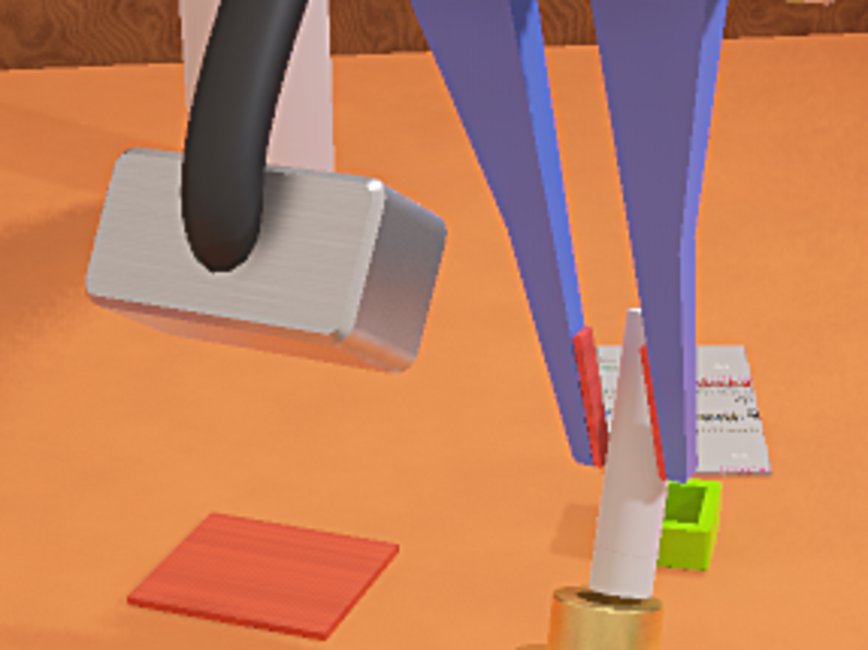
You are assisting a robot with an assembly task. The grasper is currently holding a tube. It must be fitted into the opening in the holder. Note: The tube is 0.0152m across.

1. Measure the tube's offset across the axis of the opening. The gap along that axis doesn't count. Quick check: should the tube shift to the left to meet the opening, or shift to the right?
It should shift to the left.
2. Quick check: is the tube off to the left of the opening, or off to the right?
It's off to the right.
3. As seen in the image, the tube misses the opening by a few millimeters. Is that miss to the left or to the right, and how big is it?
To the right, 2 mm
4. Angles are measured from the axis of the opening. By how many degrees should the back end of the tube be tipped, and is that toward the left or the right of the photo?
2°, toward the left.
